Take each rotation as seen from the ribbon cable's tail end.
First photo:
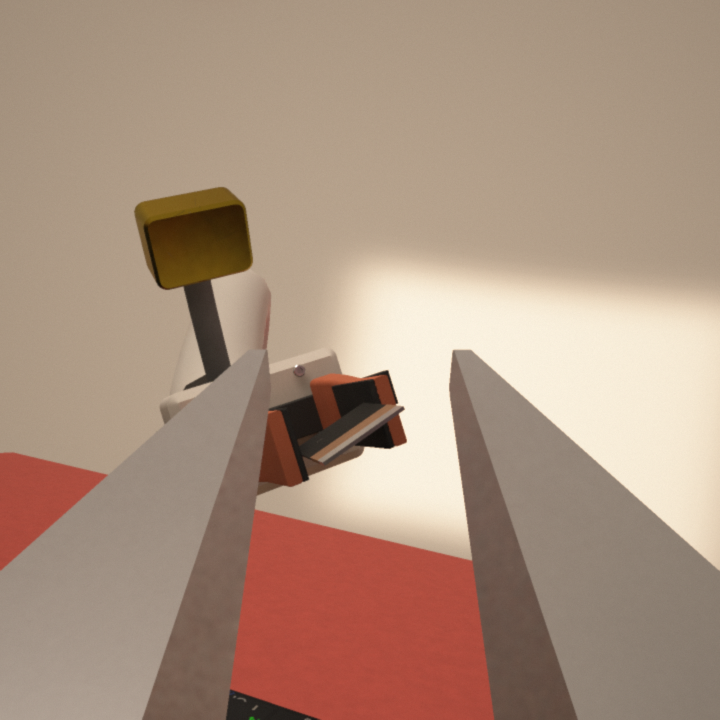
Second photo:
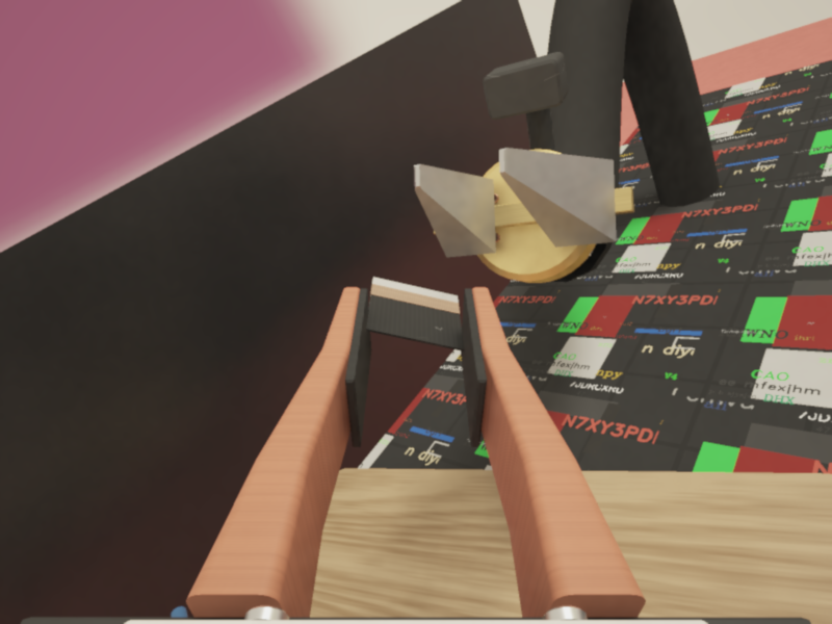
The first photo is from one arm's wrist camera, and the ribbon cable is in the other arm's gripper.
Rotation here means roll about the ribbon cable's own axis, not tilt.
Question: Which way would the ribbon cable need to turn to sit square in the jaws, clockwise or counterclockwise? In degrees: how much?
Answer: Counterclockwise, 15 degrees
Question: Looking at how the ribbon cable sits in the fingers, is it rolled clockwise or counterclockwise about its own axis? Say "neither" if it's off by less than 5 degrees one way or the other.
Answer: Clockwise
